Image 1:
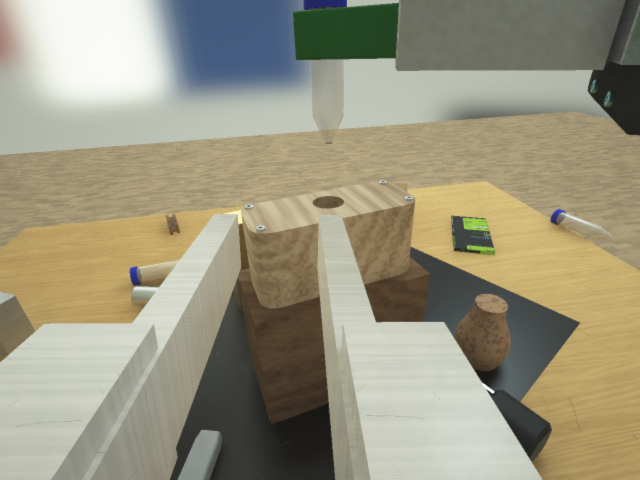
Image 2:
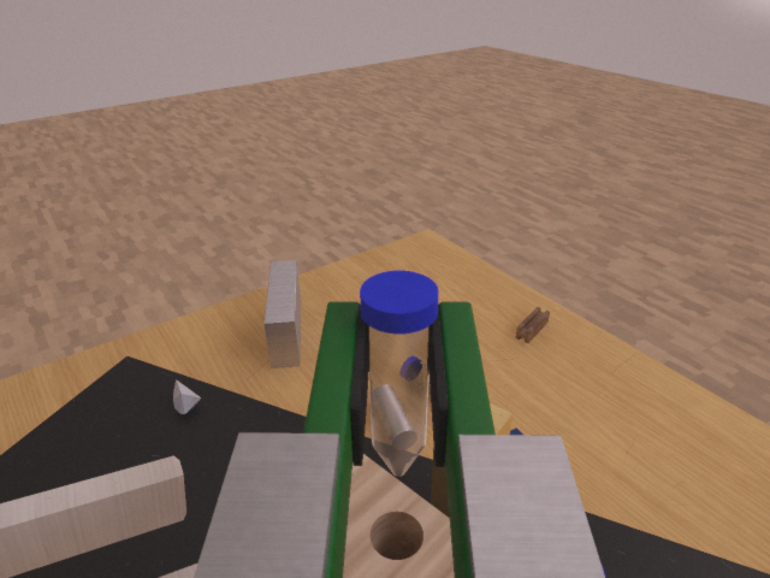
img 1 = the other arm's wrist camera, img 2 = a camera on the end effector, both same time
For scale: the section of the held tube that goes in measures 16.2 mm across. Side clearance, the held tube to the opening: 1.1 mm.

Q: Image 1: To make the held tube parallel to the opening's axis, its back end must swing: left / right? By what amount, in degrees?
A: 0°
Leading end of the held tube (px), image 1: (328, 143)
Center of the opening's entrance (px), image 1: (328, 202)
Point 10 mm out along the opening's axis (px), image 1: (327, 185)
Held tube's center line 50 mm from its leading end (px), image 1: (325, 35)
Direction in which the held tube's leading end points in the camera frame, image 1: [0.04, 0.87, 0.49]
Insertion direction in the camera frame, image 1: [0.04, 0.87, 0.49]
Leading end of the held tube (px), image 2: (398, 471)
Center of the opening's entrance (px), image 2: (396, 534)
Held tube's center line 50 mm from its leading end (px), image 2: (399, 343)
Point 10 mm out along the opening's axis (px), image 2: (396, 516)
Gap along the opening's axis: 34.1 mm
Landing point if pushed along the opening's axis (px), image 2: (398, 537)
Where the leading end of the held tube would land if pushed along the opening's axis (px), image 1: (330, 202)
